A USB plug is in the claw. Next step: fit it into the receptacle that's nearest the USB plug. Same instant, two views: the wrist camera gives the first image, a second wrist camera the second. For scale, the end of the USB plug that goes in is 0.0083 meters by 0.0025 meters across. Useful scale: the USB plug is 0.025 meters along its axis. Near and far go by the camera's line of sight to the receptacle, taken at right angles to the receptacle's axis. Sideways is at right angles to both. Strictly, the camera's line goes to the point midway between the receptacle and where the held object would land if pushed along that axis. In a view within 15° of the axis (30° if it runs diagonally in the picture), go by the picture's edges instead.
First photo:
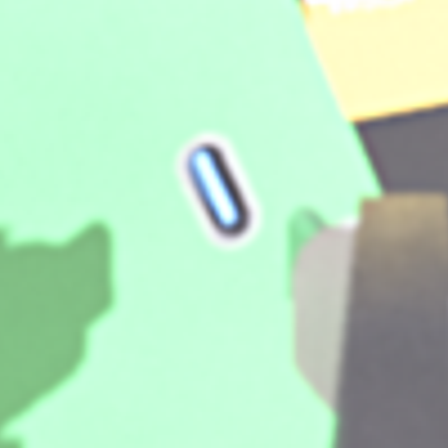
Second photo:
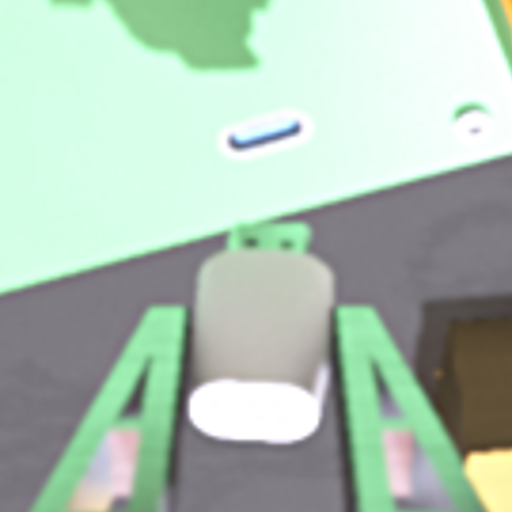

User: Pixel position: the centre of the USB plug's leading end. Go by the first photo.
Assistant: (301, 255)
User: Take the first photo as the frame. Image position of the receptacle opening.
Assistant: (219, 192)
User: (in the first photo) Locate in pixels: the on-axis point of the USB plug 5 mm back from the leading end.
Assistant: (330, 287)
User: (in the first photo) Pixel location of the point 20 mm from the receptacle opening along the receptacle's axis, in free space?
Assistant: (327, 302)
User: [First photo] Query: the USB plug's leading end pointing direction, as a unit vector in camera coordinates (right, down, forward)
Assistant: [-0.45, -0.31, 0.84]
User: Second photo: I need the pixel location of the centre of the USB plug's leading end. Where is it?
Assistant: (271, 229)
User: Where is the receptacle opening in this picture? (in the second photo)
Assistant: (264, 134)
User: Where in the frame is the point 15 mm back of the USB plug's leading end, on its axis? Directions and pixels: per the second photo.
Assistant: (261, 336)
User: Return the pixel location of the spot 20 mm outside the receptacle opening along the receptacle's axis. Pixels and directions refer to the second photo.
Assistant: (260, 264)
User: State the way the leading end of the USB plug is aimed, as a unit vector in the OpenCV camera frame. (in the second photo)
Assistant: [0.07, -0.70, 0.71]
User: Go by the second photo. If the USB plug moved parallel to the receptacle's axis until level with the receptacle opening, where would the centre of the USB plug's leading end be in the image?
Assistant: (273, 138)
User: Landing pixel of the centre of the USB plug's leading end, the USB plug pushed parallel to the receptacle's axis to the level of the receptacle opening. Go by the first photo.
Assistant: (225, 179)
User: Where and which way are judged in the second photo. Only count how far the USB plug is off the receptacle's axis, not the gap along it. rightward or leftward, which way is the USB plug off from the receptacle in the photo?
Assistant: rightward
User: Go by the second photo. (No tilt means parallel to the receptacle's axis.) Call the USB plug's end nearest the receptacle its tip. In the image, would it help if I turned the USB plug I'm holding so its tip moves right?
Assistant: No
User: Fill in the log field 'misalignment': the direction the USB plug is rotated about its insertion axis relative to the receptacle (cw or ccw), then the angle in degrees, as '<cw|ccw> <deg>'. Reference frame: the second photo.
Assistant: cw 22
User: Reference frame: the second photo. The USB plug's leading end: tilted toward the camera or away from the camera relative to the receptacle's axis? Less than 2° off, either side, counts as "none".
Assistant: none
